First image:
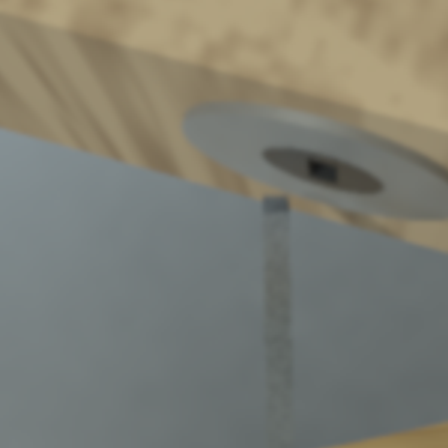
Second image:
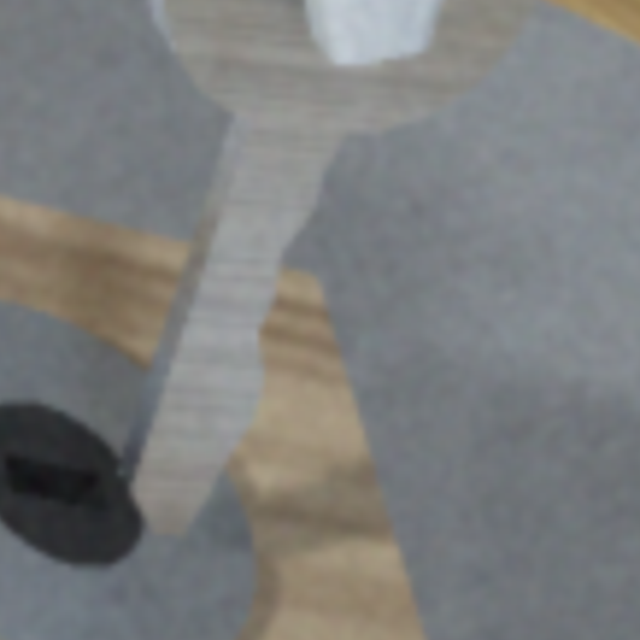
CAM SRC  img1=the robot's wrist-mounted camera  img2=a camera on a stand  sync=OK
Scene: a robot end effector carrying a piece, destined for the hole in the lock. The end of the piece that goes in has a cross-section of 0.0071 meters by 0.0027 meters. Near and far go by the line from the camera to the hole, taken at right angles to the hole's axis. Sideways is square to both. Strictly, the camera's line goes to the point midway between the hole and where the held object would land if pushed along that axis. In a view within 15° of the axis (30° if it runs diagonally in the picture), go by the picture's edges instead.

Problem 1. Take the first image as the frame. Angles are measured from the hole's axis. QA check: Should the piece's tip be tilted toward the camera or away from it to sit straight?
The tip should be tilted 12° toward the camera.
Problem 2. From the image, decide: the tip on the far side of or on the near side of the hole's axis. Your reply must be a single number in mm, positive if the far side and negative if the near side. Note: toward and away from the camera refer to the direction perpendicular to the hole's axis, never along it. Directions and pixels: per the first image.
6
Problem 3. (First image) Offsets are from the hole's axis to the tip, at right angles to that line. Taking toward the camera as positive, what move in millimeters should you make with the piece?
6 mm
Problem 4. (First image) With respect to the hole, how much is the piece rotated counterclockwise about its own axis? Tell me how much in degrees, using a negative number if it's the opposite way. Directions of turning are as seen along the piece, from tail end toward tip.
-1
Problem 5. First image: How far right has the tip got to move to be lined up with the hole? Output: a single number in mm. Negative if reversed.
4
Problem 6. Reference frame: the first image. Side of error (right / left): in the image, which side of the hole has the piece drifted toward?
Left
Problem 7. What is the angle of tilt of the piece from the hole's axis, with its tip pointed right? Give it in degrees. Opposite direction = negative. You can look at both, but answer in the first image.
-17
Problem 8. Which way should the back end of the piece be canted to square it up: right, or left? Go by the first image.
It should be canted left.
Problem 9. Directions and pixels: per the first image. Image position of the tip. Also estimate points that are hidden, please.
x=275, y=199
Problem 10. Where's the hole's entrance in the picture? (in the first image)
x=322, y=171
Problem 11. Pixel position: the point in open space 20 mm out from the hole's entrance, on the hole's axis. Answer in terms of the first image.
x=266, y=357
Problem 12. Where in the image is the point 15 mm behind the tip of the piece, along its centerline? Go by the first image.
x=278, y=333
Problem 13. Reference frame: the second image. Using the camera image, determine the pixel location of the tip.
x=161, y=522
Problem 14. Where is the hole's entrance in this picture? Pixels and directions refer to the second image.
x=55, y=483
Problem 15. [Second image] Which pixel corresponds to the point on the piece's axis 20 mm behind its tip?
x=253, y=246
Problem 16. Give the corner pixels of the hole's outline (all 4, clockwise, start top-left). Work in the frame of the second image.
x=2, y=453, x=99, y=474, x=108, y=512, x=10, y=491
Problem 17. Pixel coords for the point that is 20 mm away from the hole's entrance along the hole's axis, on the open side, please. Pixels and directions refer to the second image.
x=219, y=280
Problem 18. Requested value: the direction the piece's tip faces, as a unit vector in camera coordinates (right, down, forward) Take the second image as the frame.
[-0.30, 0.93, 0.22]
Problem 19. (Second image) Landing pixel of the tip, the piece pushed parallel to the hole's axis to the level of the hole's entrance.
x=137, y=552
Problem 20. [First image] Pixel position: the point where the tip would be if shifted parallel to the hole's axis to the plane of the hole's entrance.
x=283, y=172
